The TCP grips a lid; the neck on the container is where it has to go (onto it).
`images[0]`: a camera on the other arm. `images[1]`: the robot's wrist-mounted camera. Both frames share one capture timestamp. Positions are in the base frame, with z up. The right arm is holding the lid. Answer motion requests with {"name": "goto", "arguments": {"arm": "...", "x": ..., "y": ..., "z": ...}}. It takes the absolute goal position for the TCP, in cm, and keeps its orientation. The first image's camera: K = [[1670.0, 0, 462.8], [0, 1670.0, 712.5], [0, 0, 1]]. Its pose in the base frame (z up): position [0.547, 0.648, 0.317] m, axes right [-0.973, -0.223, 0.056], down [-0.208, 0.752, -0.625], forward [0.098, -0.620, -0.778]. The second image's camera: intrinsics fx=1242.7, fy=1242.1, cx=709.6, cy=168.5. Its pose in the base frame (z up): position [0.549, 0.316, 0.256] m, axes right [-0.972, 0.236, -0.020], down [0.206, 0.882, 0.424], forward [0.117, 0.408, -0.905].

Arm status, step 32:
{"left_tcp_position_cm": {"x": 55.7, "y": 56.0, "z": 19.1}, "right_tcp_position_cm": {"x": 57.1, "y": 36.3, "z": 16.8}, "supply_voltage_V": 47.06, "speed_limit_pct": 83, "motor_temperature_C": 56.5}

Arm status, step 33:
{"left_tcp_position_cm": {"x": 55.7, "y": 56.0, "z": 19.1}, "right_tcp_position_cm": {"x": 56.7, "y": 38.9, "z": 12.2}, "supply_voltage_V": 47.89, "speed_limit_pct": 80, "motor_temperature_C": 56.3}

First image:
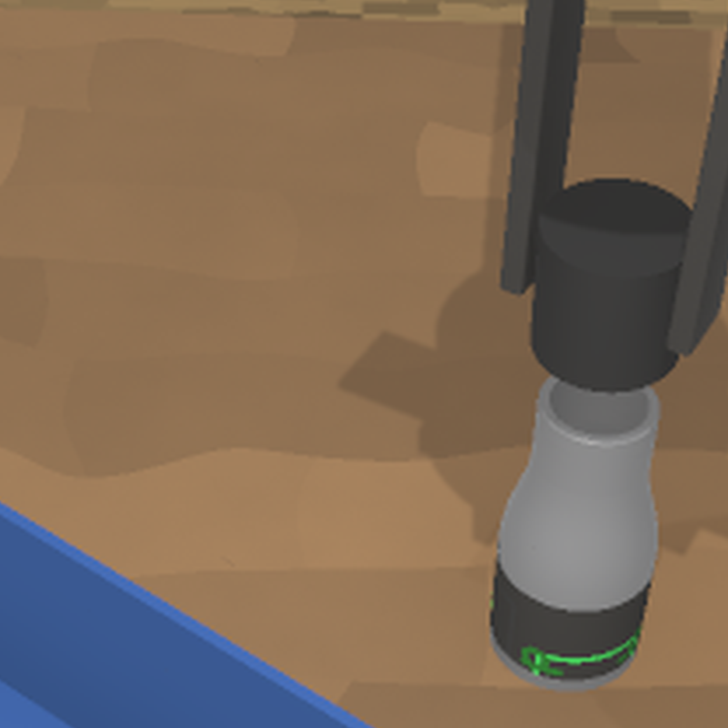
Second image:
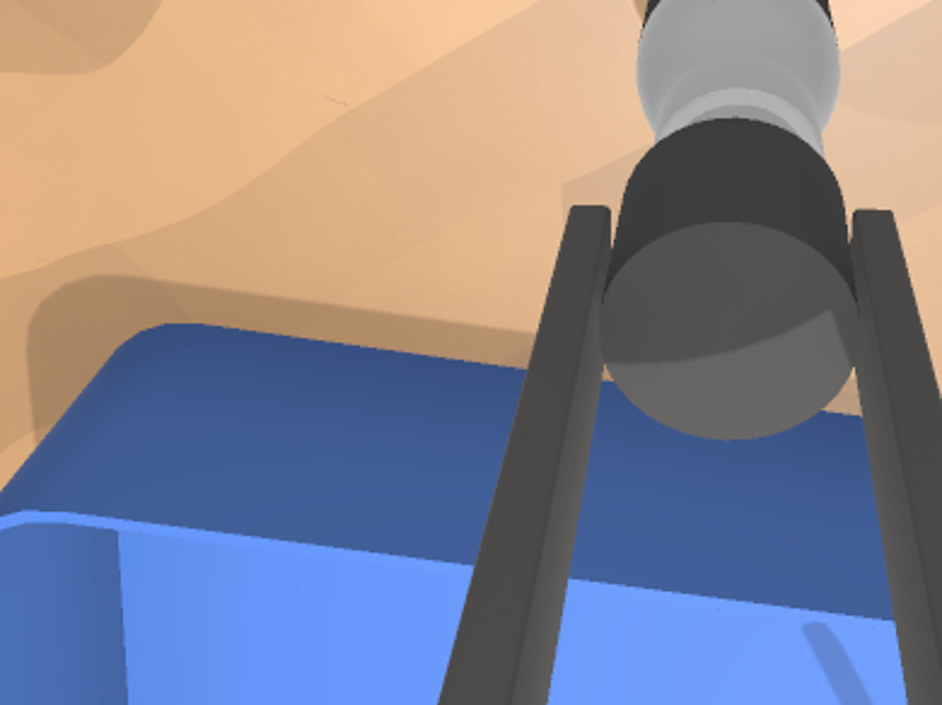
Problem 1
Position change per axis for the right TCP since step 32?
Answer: {"x": -0.4, "y": 2.6, "z": -4.6}
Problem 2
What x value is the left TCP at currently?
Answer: 55.7 cm
